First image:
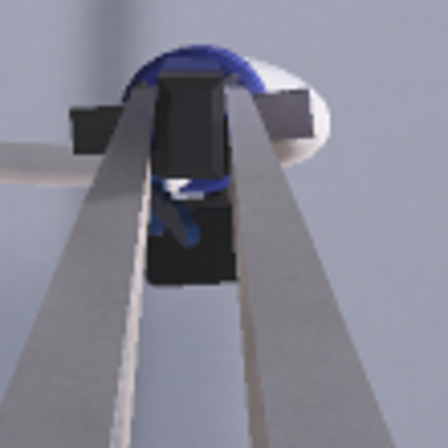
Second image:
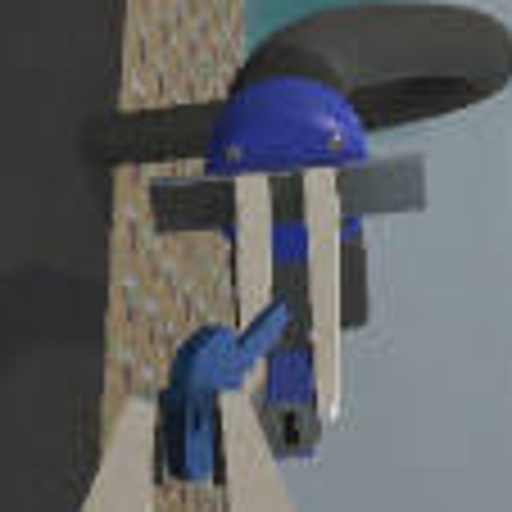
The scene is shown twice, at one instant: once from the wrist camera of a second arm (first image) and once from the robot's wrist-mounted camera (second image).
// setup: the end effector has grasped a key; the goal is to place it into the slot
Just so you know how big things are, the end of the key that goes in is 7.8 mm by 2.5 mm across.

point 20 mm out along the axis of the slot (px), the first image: [190, 86]
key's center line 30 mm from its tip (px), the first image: [157, 197]
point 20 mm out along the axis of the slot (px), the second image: [288, 466]
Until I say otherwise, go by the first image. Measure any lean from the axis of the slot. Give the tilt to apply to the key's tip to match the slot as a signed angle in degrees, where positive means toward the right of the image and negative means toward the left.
-15.4°
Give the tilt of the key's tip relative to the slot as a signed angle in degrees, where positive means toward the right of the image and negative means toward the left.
+15.4°
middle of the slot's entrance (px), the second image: [290, 428]
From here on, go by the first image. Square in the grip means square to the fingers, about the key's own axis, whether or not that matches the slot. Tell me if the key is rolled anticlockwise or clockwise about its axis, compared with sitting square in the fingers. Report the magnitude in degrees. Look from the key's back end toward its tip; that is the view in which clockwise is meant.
anticlockwise, 1.0 degrees
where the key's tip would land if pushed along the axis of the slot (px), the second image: [281, 301]
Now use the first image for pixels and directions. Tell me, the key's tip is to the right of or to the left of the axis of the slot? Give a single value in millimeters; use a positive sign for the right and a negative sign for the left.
0.4
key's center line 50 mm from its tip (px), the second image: [189, 417]
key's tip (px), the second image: [280, 315]
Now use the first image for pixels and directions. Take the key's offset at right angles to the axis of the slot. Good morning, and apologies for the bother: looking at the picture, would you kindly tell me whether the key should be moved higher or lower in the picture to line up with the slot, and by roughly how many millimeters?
Higher, by 29.5 mm
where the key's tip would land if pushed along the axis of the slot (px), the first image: [192, 244]
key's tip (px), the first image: [192, 232]
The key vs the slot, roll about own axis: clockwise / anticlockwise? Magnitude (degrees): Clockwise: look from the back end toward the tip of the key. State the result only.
clockwise, 5.9 degrees
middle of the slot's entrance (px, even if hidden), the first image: [190, 95]
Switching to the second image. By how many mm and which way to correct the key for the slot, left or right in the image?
3.5 mm right
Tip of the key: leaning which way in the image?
Right
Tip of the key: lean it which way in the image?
Left
